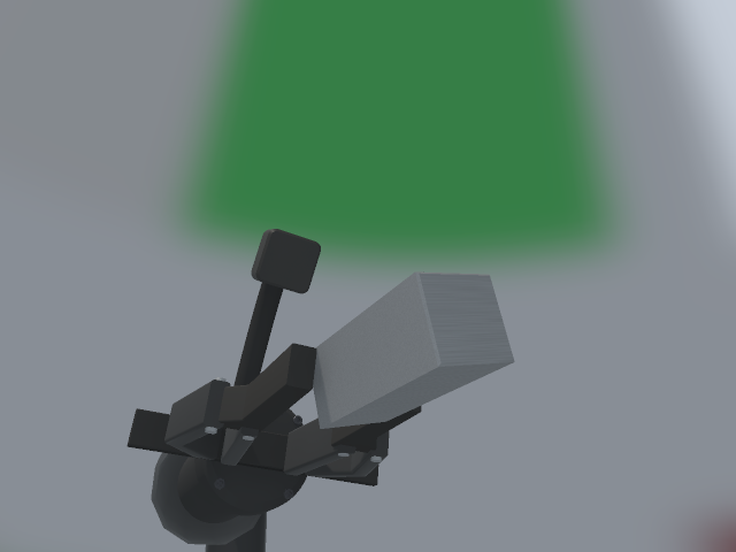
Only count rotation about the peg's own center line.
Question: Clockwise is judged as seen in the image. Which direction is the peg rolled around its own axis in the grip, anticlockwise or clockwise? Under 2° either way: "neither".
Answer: Anticlockwise
